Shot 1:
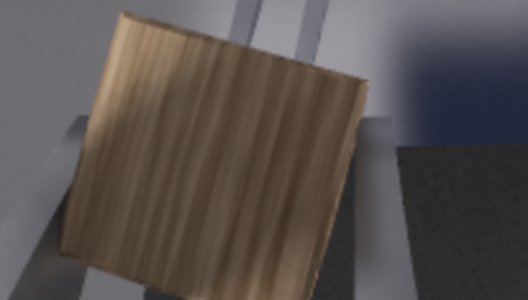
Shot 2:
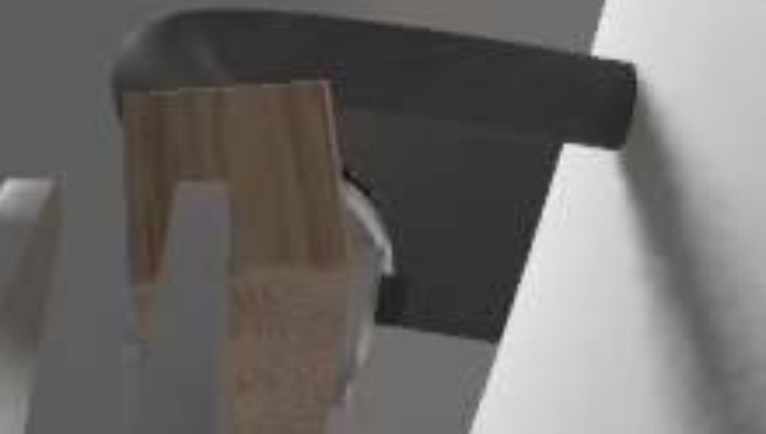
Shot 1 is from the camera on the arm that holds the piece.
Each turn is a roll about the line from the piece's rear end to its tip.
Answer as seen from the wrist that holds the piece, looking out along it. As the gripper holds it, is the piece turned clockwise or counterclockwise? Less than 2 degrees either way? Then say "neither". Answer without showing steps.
Clockwise

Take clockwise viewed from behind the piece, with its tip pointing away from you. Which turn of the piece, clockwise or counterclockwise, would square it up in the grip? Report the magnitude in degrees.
16 degrees counterclockwise

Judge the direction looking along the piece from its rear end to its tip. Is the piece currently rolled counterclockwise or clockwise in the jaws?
Clockwise

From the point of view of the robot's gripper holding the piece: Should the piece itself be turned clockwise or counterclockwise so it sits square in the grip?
Counterclockwise
